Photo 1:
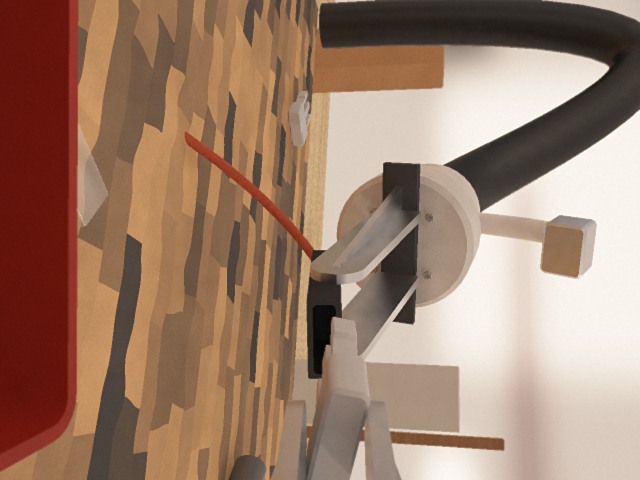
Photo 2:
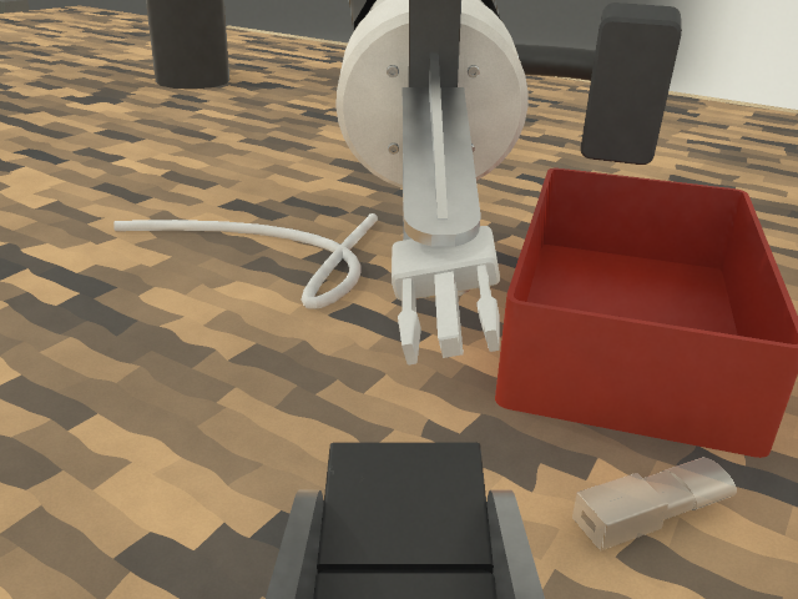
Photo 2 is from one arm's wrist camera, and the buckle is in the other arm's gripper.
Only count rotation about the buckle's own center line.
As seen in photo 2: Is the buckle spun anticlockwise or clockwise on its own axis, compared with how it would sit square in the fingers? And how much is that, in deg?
Anticlockwise, 12°
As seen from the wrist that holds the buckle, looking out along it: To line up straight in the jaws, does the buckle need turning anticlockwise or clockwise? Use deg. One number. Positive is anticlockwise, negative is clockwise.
12
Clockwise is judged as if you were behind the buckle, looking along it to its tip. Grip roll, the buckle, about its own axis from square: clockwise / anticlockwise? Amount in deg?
Clockwise, 12°
